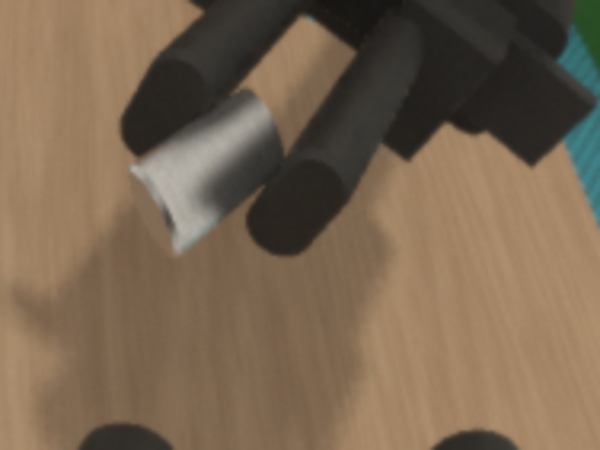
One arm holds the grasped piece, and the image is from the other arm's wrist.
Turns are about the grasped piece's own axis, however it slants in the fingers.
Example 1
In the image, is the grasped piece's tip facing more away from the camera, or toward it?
toward

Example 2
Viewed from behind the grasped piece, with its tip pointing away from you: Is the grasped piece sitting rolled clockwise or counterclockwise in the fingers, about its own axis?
counterclockwise
